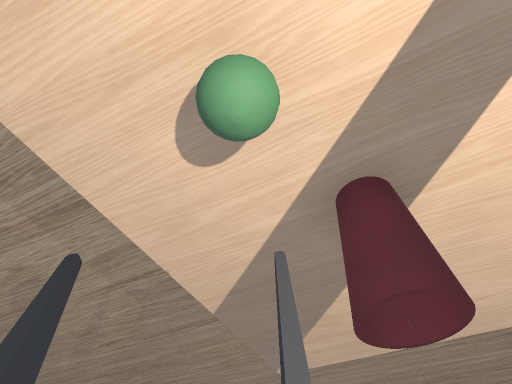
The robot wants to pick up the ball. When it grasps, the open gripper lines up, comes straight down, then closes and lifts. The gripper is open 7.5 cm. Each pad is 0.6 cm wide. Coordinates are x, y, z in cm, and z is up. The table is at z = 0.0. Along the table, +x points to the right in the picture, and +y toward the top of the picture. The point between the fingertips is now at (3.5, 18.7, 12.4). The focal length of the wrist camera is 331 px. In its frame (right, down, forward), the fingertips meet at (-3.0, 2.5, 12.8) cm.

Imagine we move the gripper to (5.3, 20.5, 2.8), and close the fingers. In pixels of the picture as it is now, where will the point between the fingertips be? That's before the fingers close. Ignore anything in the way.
(233, 103)

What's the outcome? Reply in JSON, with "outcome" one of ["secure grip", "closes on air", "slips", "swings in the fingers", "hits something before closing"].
{"outcome": "secure grip"}

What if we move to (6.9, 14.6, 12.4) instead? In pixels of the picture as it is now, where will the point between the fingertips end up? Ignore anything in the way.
(263, 312)

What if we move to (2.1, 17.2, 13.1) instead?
(145, 294)

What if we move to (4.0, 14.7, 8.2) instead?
(209, 242)

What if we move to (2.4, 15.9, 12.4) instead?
(161, 297)
